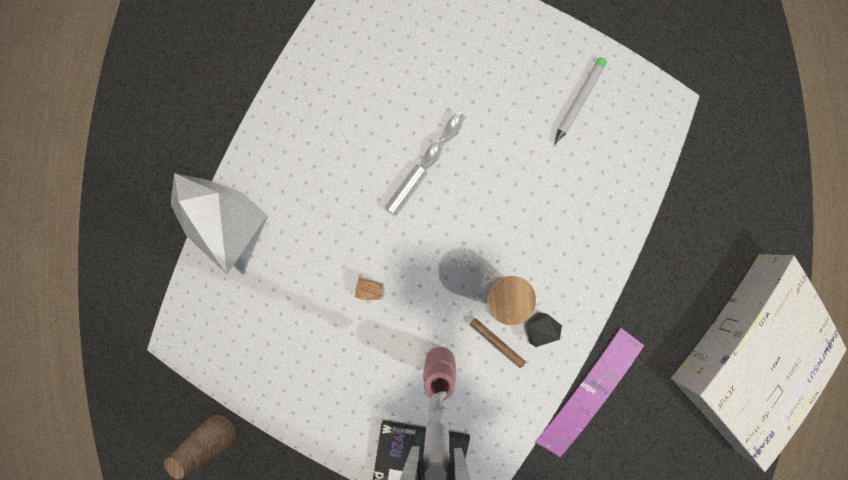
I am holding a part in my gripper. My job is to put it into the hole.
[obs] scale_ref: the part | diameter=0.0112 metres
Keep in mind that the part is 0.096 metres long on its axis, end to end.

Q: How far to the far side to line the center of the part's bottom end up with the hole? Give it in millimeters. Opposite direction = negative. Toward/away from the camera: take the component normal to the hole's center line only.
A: 0.1
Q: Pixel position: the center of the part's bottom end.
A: (438, 396)
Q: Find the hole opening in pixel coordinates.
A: (439, 387)
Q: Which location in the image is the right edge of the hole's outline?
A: (448, 387)
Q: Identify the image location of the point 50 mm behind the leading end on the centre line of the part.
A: (437, 429)
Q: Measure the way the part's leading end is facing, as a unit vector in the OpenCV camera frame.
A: [0.05, 0.00, 1.00]
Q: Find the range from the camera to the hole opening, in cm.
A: 27.9 cm
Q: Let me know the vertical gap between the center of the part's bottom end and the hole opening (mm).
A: 18.1 mm
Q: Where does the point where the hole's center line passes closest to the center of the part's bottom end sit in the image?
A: (439, 396)
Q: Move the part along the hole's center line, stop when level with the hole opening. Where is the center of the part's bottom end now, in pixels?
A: (438, 387)
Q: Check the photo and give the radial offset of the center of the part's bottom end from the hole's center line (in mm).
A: 0.4 mm
